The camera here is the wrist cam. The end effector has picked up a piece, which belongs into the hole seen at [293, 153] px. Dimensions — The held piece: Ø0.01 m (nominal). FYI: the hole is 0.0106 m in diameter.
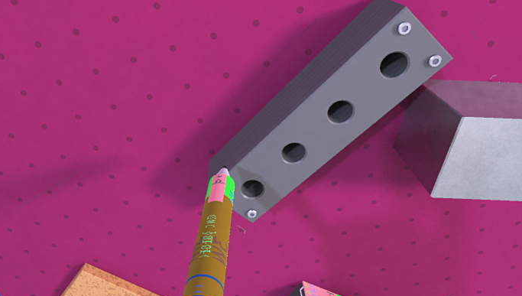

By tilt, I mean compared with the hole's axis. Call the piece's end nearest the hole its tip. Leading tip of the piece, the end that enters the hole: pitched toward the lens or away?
Away
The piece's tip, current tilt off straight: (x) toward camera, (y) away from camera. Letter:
y
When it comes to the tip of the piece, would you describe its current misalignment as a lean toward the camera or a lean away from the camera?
Away
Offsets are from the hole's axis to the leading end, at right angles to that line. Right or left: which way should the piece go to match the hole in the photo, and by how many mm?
Right, 31 mm
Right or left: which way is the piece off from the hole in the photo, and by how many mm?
Left, 31 mm
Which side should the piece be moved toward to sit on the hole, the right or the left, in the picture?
right
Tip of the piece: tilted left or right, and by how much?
Right by 3.2°
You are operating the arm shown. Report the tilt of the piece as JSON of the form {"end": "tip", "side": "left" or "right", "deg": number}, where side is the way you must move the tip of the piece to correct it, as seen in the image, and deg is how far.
{"end": "tip", "side": "left", "deg": 3.2}
